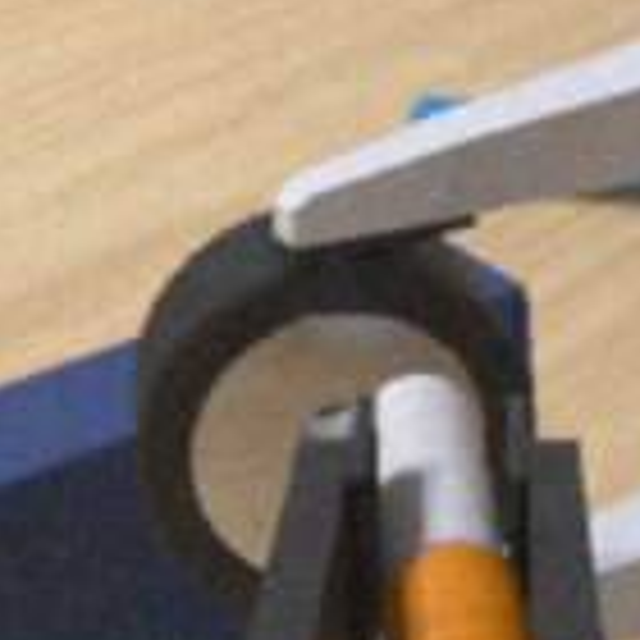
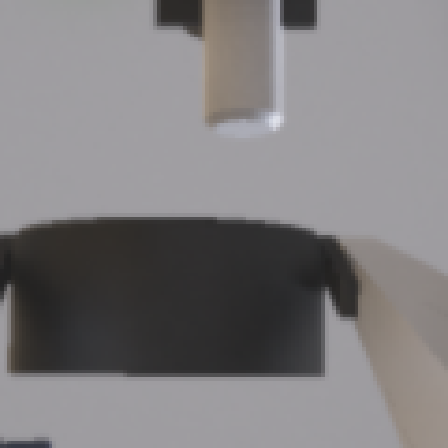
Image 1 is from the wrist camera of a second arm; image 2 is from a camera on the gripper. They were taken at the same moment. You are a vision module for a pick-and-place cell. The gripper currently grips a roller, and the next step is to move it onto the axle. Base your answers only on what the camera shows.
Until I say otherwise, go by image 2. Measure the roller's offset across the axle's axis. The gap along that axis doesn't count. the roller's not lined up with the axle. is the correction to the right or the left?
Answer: to the right
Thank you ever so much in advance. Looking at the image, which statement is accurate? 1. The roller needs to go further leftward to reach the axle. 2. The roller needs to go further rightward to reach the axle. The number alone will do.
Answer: 2
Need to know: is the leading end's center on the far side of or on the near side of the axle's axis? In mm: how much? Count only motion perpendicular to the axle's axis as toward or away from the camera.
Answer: far side, 6.2 mm
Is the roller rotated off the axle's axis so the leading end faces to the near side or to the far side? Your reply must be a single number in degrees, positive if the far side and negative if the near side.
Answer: -5
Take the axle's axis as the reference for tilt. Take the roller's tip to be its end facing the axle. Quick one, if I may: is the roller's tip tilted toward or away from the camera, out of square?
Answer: Toward
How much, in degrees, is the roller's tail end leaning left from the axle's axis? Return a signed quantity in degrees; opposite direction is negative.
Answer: 0
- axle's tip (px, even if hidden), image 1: (417, 418)
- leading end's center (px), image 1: (341, 452)
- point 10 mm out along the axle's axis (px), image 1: (408, 371)
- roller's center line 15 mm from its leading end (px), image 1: (322, 386)
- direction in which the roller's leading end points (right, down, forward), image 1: [0.21, 0.27, -0.94]
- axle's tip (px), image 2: (243, 129)
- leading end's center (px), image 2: (168, 235)
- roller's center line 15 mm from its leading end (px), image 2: (166, 353)
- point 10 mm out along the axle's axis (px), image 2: (243, 207)
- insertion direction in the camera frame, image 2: [0.00, -0.97, 0.25]
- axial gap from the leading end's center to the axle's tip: 12.3 mm
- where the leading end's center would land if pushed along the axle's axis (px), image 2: (168, 142)
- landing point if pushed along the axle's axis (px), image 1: (347, 514)
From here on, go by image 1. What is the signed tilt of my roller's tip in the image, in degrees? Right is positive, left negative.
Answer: 5°
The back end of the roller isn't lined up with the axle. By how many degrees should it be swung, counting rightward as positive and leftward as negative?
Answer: +5°
